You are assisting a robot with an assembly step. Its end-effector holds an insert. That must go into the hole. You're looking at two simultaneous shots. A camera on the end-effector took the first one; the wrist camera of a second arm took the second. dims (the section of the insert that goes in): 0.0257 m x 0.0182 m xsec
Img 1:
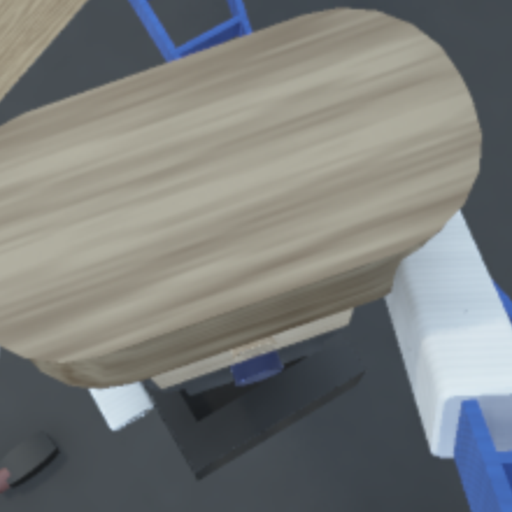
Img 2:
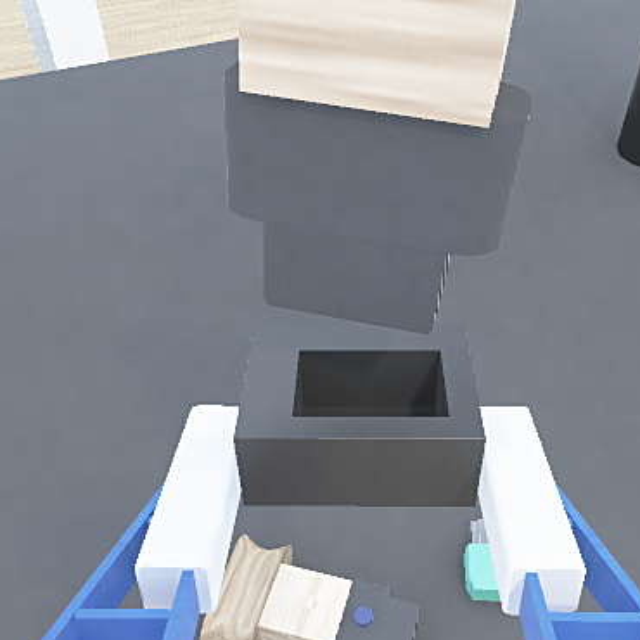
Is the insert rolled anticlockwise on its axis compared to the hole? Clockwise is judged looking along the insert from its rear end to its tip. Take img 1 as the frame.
no

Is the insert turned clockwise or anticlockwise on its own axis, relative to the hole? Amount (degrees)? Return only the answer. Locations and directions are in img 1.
12° clockwise

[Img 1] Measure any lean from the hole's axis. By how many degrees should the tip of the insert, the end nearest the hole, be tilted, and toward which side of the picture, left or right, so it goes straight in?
3° to the left

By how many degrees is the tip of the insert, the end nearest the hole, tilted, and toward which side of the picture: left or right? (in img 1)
3° to the right

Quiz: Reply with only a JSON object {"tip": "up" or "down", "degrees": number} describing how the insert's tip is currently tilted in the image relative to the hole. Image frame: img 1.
{"tip": "up", "degrees": 4}

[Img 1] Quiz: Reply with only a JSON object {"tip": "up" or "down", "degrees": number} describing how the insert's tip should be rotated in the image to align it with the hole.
{"tip": "down", "degrees": 4}

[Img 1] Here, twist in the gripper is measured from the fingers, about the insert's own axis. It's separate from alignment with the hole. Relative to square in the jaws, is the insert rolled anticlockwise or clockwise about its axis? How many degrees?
16° anticlockwise

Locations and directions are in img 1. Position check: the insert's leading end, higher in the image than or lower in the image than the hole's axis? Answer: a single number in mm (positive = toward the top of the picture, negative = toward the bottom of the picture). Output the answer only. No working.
0.2

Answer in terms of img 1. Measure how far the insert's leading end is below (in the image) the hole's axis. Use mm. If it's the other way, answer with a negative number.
-0.2
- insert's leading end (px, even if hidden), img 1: (239,328)
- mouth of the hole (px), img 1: (228,351)
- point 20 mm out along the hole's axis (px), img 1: (228,326)
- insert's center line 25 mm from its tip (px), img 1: (233,300)
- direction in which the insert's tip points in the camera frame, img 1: [0.12, 0.28, 0.95]
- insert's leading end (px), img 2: (359,291)
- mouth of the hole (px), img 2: (370,381)
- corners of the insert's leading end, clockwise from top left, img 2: (300,254), (442,279), (427,334), (269,305)
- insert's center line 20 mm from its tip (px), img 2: (370,168)
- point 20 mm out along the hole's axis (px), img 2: (371,282)
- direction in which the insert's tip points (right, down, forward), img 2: [-0.07, 0.76, 0.64]
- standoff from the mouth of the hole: 17.7 mm
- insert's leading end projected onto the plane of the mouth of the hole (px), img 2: (359,378)
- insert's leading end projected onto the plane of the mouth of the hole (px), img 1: (238,350)

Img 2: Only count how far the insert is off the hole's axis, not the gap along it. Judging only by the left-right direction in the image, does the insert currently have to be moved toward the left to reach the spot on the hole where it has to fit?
No

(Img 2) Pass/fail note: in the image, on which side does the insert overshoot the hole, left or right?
Left
